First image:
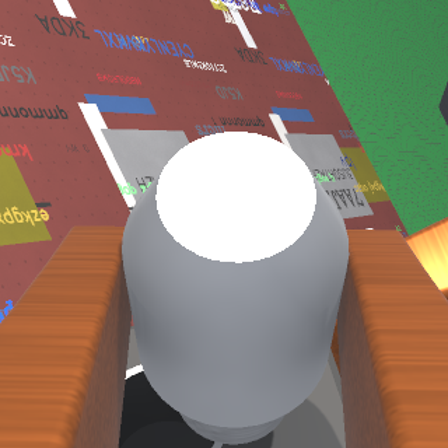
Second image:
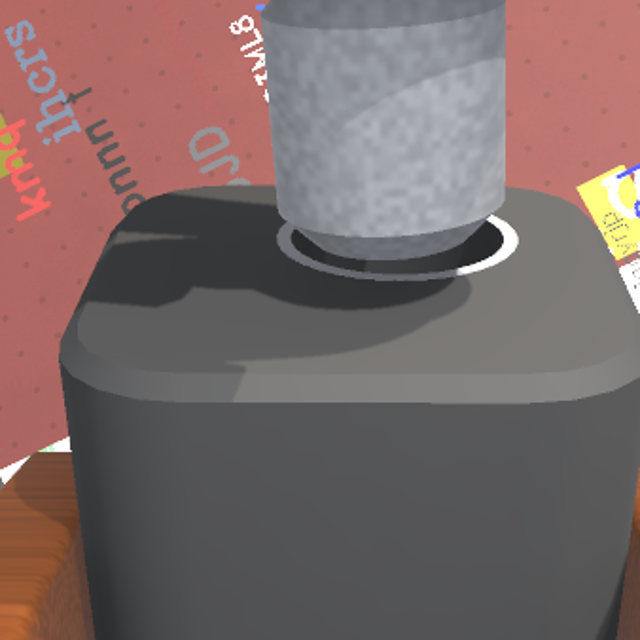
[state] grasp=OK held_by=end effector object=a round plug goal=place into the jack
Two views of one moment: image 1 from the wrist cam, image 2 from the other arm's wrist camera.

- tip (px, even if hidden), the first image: (232, 396)
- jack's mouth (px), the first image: (160, 420)
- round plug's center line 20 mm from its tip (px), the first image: (234, 308)
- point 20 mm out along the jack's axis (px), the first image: (148, 327)
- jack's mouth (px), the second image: (397, 236)
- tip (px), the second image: (392, 233)
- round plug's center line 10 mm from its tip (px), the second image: (384, 47)
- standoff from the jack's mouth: 3.0 mm
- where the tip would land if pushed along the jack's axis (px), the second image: (391, 284)
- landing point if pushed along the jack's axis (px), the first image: (232, 409)
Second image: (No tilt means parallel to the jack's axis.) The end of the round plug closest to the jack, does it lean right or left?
It leans right.
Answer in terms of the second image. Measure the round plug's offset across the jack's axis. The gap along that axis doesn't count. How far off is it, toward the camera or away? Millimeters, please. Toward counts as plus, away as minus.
+8.2 mm
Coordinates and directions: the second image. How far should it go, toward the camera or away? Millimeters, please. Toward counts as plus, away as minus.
-8.2 mm
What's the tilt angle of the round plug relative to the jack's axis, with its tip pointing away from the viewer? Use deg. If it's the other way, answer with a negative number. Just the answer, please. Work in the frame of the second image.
-1
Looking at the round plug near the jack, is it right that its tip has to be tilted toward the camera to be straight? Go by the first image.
Yes
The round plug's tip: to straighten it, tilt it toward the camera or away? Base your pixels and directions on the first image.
Toward, by 3°.
